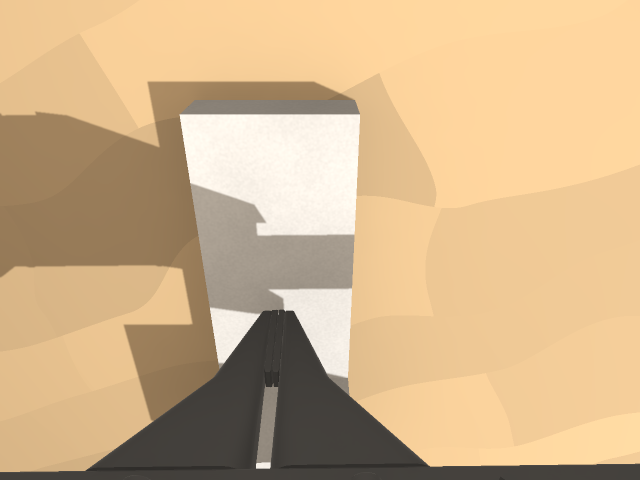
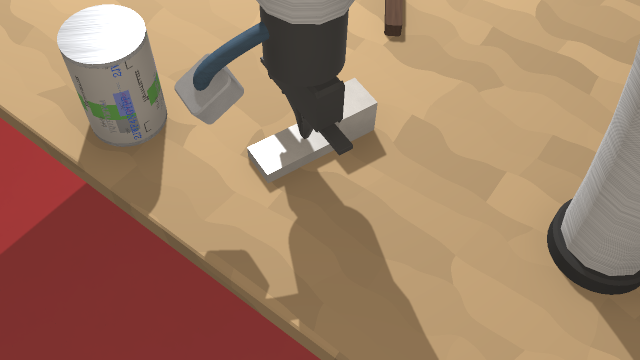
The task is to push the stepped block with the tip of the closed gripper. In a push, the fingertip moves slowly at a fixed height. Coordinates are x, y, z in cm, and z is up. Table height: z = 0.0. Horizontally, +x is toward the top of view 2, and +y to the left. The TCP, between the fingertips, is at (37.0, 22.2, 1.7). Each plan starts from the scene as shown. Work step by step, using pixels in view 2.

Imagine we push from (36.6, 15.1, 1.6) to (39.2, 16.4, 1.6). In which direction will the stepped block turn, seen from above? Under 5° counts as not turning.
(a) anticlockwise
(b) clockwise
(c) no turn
Center of mass: (326, 125)
Path: (379, 141) to (364, 119)
Looking along the push, its line passes 3.6 cm right of the center of mass.
Pushing on the right turns it counterclockwise.
Answer: a

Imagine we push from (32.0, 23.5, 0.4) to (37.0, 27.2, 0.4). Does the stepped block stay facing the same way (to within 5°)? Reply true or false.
Center of mass: (326, 125)
Path: (289, 186) to (252, 143)
Looking along the push, its line passes 6.6 cm left of the center of mass.
Pushing on the left turns it clockwise.
Answer: false

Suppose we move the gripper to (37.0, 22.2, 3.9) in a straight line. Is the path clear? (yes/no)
Path of the gripper's tip: (304, 135) to (304, 120)
Height above the table: 1.7 cm to 3.9 cm
Nothing is in the way.
Answer: yes
